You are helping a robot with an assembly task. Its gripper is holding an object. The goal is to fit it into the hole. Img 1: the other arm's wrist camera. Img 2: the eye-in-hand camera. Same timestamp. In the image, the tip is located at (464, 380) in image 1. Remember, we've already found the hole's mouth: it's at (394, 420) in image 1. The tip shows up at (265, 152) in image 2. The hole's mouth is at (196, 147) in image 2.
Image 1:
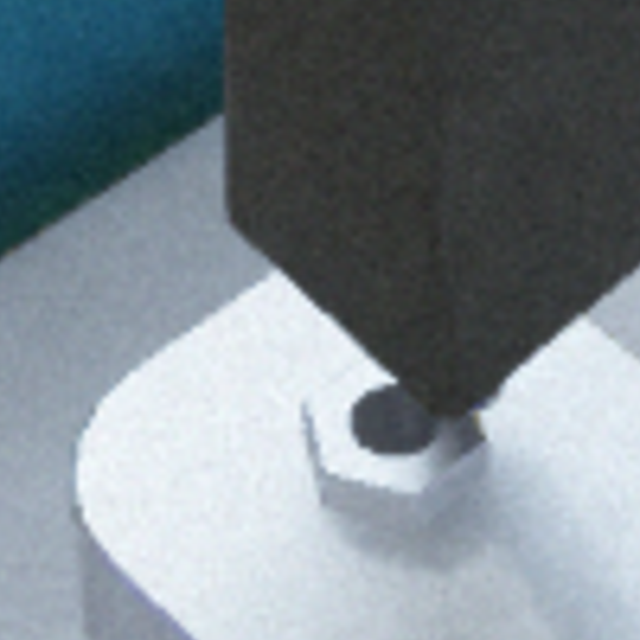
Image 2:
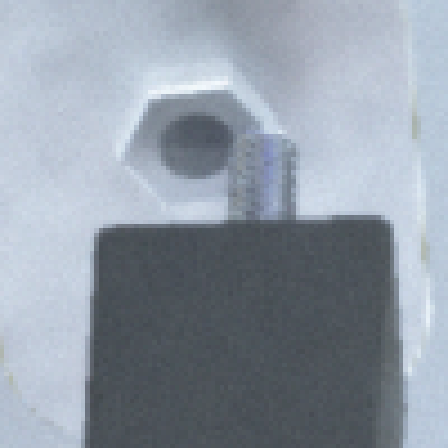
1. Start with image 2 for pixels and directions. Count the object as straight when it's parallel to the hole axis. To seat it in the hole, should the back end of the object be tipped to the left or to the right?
right

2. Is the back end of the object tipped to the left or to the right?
left

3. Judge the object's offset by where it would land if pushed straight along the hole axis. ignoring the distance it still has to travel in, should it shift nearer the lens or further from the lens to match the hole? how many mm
nearer the lens, 1.1 mm

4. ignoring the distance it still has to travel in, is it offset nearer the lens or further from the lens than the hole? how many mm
further from the lens, 1.1 mm

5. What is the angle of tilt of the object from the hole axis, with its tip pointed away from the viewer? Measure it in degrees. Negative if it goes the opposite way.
-5.8

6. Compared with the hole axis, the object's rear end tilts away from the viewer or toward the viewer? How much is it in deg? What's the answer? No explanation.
away, 5.8°
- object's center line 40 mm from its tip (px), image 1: (447, 55)
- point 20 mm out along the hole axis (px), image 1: (390, 230)
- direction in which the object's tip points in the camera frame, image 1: [0.03, 0.66, 0.75]
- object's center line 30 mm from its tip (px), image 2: (248, 404)
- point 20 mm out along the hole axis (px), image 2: (210, 286)
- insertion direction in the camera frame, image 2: [0.03, -0.60, 0.80]
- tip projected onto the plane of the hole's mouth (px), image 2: (265, 148)
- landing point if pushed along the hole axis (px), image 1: (464, 385)
